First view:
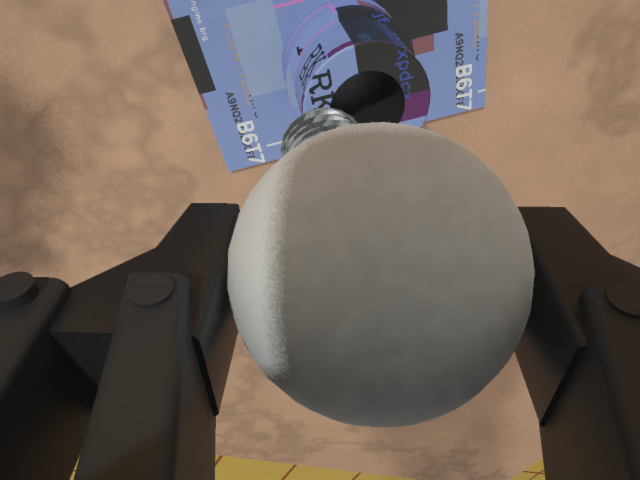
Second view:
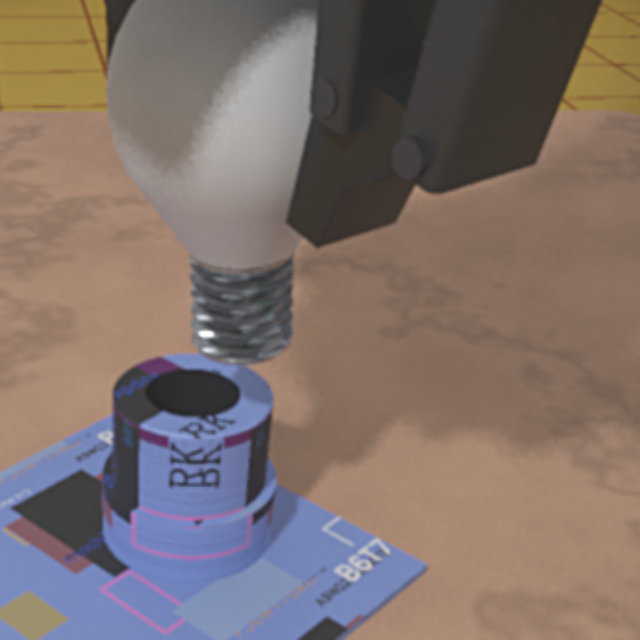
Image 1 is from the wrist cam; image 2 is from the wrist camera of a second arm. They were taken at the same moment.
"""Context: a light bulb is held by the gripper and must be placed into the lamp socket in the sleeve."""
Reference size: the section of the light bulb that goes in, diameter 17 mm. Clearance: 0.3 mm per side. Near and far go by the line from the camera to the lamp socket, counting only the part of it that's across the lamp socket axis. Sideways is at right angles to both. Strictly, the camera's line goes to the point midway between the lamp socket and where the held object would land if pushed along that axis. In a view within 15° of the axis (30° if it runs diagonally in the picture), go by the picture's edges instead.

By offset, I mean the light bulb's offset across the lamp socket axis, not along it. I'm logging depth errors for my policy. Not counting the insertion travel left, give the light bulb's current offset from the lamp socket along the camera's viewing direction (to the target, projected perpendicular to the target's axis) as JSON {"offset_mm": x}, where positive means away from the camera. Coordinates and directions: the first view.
{"offset_mm": -5}
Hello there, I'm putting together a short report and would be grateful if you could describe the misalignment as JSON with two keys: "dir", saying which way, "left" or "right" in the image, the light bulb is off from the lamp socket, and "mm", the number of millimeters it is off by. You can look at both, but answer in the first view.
{"dir": "left", "mm": 12}
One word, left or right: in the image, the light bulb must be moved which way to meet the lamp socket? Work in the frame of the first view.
right
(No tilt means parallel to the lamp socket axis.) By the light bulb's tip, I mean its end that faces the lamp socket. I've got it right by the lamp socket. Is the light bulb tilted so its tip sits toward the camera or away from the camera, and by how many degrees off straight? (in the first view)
Tip away from the camera, 3°
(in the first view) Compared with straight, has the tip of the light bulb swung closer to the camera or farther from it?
farther
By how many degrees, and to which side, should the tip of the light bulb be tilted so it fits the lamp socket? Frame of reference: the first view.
3° to the right
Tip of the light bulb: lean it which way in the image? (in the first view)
Right
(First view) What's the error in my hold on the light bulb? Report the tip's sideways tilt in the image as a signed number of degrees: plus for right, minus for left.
-3°
